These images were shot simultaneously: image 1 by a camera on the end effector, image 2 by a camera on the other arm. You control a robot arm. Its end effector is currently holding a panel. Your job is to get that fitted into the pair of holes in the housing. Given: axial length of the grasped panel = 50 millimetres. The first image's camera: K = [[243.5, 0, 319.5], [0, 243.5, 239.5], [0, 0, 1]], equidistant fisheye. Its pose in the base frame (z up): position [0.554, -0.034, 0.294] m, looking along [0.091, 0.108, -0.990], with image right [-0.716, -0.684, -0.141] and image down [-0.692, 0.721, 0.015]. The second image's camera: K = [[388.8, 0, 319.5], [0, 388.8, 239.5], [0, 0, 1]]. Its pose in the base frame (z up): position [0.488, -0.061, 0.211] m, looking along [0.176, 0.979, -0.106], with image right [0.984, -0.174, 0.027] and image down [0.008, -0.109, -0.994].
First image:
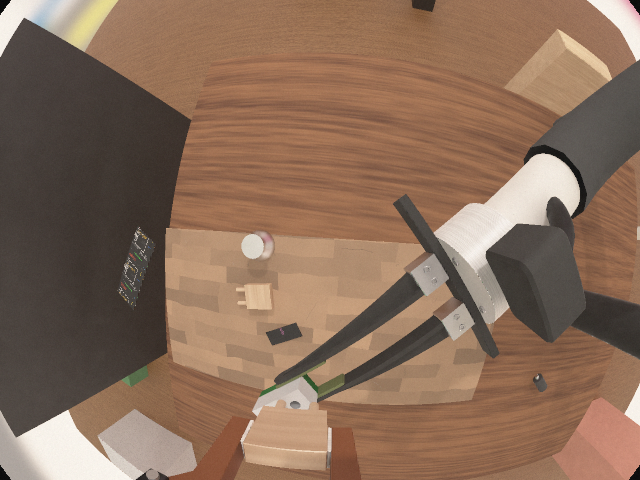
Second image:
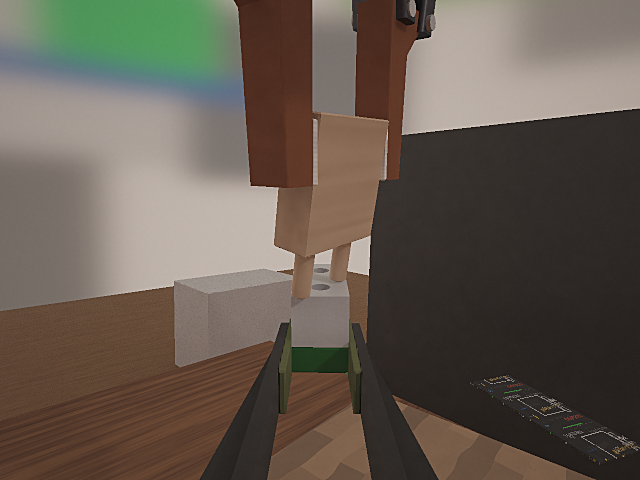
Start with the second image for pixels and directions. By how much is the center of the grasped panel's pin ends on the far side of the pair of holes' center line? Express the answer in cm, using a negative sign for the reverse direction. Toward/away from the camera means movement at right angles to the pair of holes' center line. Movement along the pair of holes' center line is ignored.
-1.11

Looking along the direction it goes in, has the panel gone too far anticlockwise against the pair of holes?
No

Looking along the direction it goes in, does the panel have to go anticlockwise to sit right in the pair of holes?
Yes

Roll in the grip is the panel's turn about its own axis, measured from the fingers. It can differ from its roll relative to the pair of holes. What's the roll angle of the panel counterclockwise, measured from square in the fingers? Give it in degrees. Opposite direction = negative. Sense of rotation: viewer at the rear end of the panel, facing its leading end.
0

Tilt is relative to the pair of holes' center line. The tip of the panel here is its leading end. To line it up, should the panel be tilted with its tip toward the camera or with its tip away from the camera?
Tilt it 6° with its tip toward the camera.

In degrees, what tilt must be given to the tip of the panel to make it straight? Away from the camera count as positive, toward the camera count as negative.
-6°

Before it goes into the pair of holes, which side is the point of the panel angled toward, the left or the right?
It's angled toward the left.
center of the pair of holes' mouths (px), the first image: [282, 410]
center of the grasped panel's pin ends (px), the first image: [297, 404]
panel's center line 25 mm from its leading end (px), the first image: [292, 427]
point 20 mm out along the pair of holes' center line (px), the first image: [276, 432]
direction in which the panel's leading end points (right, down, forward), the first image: [0.02, 0.18, 0.98]
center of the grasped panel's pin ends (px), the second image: [320, 287]
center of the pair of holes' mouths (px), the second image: [320, 278]
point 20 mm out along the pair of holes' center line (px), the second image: [320, 218]
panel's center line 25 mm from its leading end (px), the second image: [330, 207]
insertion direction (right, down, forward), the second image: [0.00, 0.98, 0.20]
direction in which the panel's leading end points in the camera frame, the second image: [-0.11, 0.94, 0.31]
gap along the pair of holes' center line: 0.07 cm
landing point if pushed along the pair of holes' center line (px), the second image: [320, 289]
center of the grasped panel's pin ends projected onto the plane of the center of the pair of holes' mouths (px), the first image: [298, 403]
